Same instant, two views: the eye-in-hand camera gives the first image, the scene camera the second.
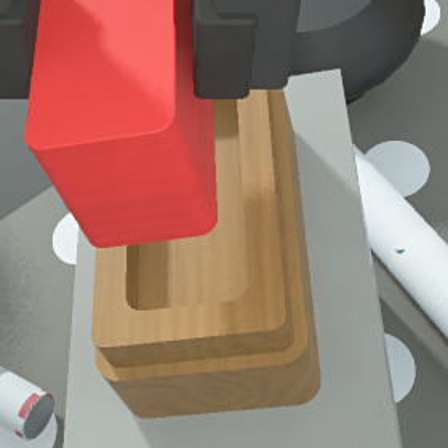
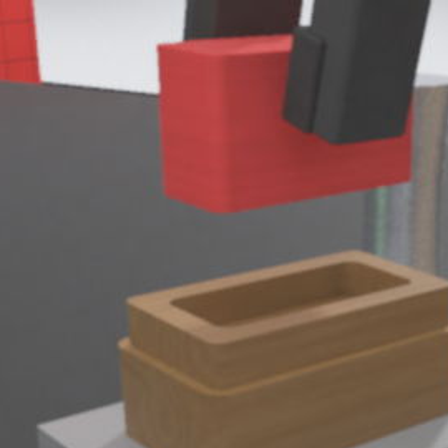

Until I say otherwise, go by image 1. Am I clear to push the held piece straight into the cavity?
Yes. It's lined up and straight, so push it straight in.
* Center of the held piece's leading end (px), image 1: [153, 116]
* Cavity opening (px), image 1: [184, 183]
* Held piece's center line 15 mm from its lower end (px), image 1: [125, 53]
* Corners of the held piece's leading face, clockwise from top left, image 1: [100, 21], [209, 3], [218, 234], [86, 251]
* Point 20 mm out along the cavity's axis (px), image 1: [153, 113]
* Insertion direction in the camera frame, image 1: [0.25, 0.61, 0.75]
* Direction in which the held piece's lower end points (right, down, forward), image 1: [0.24, 0.61, 0.75]
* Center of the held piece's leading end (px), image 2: [292, 187]
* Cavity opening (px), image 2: [294, 291]
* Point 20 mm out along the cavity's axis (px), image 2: [293, 183]
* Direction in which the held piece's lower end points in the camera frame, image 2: [-0.02, 0.92, 0.40]
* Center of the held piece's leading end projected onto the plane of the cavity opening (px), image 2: [293, 291]
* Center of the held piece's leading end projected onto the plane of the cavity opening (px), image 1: [182, 184]
